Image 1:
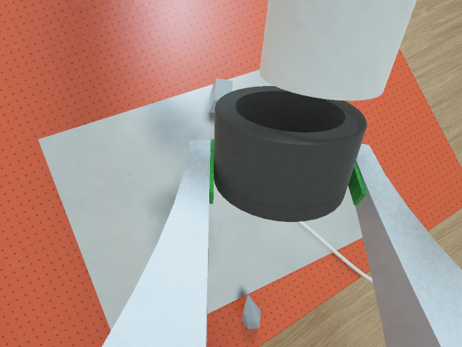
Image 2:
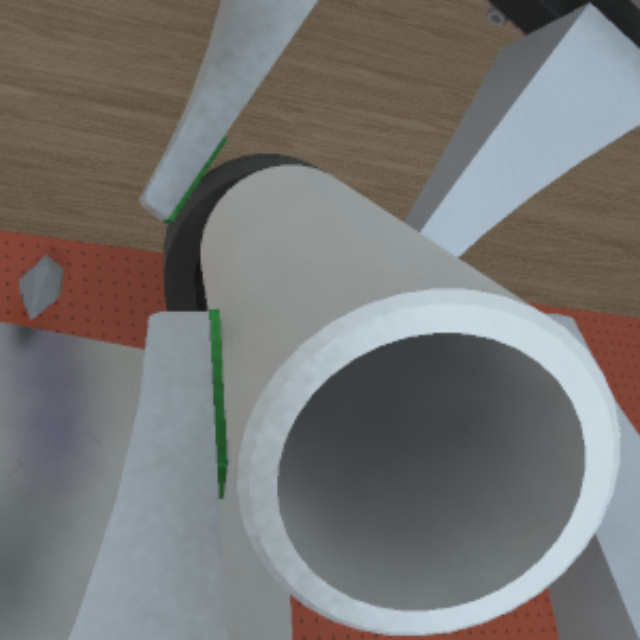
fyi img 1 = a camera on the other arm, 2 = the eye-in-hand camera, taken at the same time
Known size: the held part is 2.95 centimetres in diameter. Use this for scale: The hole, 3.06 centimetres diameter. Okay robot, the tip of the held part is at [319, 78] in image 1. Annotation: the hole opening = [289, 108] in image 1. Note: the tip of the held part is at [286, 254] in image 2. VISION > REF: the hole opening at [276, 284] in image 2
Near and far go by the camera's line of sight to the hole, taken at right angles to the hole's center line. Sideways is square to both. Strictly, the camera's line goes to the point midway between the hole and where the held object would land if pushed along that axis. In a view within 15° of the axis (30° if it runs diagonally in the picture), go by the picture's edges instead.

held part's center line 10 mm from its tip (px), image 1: [329, 34]
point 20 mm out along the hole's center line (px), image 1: [301, 30]
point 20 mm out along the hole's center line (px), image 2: [291, 314]
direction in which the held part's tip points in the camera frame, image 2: [0.00, -0.35, 0.94]
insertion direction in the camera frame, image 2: [-0.01, -0.38, 0.93]
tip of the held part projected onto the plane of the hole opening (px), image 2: [279, 241]
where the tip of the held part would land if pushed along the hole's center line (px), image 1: [311, 118]

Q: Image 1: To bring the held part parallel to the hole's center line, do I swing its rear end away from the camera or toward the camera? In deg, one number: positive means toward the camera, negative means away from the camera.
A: 0

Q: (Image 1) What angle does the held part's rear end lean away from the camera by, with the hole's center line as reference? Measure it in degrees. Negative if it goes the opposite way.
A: 0

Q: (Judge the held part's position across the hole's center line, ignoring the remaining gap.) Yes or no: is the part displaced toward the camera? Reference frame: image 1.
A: Yes

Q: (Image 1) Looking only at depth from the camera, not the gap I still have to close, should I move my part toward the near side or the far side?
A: Toward the far side.

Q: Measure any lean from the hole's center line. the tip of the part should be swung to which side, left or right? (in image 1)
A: right

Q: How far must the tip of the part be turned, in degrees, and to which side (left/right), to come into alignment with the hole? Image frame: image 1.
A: 2 degrees, right
